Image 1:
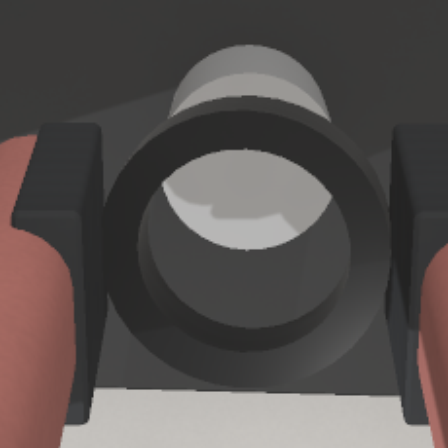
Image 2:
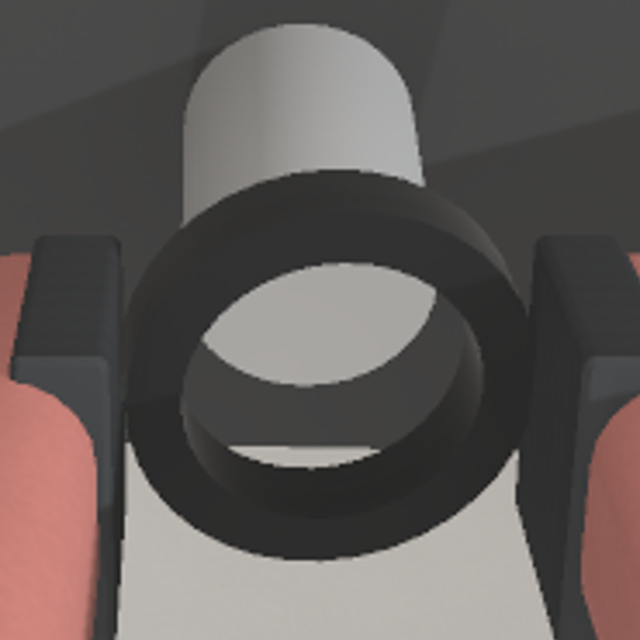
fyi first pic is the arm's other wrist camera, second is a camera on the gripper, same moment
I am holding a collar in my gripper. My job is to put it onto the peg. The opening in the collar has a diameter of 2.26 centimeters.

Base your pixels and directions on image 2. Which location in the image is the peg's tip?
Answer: x=309, y=283

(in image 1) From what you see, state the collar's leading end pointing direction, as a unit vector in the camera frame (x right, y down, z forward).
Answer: [0.09, -0.25, 0.96]

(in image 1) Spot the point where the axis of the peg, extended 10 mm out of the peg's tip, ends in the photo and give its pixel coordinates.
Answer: x=249, y=180

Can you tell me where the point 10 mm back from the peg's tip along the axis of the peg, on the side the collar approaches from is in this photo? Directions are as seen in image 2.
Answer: x=314, y=354

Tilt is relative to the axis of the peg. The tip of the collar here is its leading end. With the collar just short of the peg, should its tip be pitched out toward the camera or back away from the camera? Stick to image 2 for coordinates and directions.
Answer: Out toward the camera

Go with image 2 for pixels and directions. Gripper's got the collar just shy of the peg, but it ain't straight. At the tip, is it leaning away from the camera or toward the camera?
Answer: Away

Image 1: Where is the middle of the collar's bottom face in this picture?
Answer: x=249, y=232

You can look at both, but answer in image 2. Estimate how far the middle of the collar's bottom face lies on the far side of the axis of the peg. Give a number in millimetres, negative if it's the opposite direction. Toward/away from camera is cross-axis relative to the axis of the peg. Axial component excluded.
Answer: -5

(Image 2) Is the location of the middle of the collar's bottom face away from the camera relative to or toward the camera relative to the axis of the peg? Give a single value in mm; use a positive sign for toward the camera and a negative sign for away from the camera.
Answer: 5

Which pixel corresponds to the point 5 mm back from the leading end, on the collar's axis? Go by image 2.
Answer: x=329, y=383

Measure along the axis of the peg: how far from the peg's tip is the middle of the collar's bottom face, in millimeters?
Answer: 15 mm

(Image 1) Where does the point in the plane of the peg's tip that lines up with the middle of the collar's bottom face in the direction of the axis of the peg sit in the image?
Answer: x=249, y=199

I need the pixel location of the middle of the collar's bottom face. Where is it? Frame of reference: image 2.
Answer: x=319, y=348

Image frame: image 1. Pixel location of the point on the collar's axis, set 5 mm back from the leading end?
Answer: x=245, y=247

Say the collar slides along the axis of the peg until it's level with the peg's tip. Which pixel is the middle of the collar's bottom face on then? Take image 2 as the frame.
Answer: x=311, y=238

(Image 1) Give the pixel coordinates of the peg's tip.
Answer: x=249, y=162

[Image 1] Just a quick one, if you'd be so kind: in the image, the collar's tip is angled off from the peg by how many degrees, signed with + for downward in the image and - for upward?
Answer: -4°

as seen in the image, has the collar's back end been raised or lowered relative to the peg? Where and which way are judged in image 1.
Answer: it's been lowered.
